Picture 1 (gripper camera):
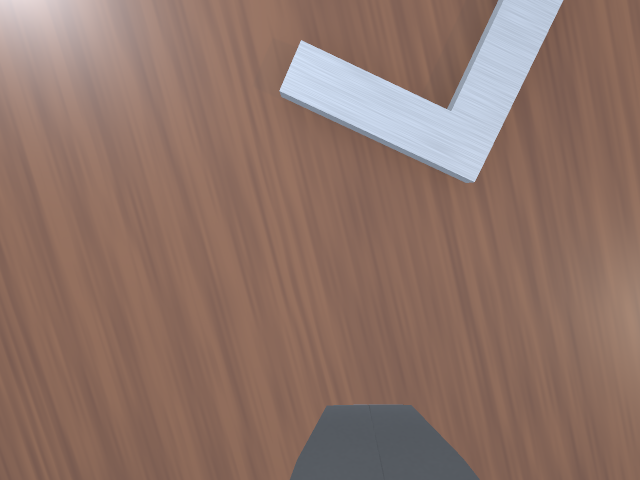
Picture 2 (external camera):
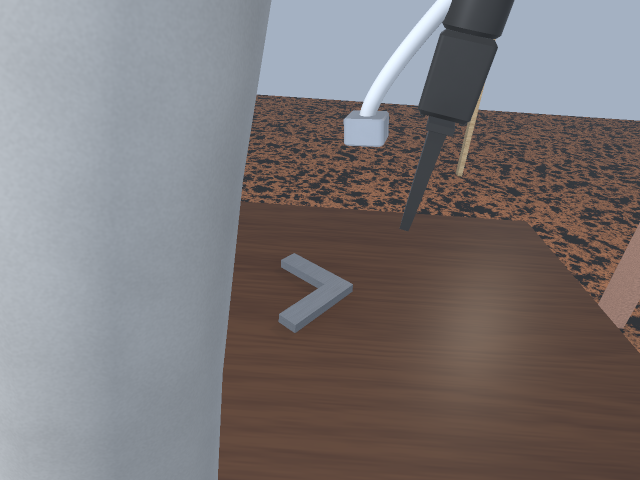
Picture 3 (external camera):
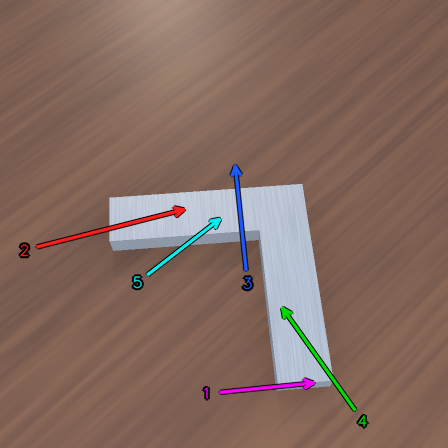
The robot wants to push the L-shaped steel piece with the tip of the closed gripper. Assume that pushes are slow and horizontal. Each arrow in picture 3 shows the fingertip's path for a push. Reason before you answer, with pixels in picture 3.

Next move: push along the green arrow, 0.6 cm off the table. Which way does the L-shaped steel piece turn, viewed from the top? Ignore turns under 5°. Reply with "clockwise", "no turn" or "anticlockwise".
Center of mass: (243, 253)
Path: (354, 409) to (282, 308)
The line of the push goes through the center of mass.
That leaves almost no lever to turn it.
Answer: no turn
